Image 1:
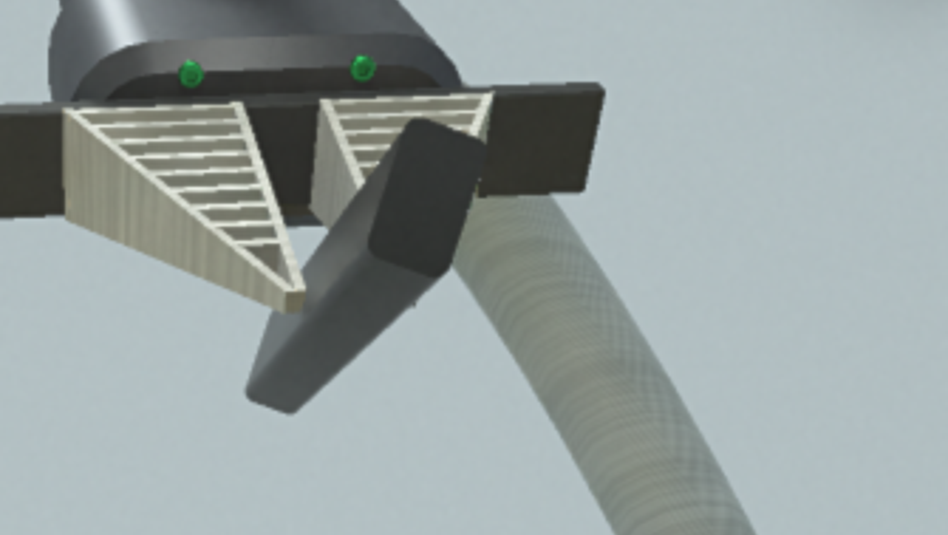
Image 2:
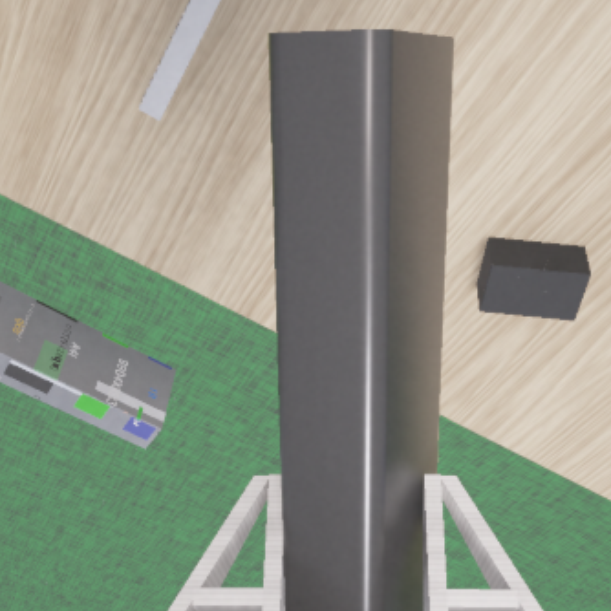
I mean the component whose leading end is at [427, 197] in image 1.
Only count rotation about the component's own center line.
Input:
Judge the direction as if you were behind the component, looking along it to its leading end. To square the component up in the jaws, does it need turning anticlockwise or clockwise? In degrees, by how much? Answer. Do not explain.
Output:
clockwise, 23.2 degrees
